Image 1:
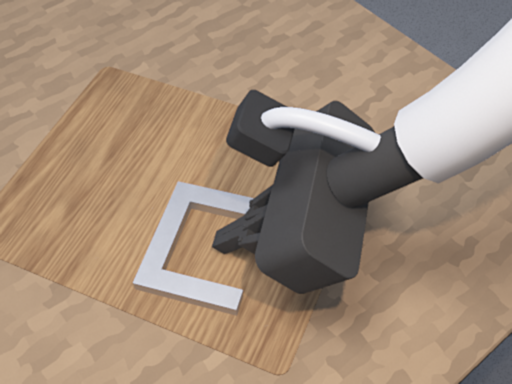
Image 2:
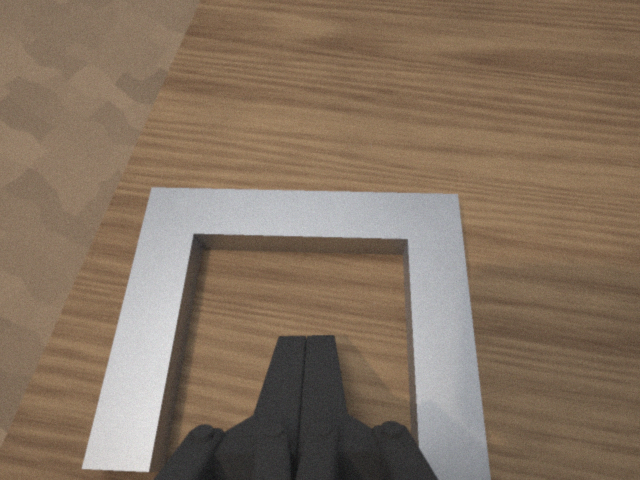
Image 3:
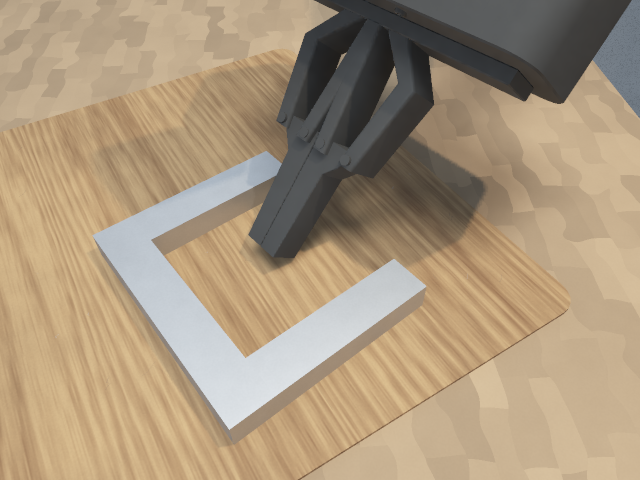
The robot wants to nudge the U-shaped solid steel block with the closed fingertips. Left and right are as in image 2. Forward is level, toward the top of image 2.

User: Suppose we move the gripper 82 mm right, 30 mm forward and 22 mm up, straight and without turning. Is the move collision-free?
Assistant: No.
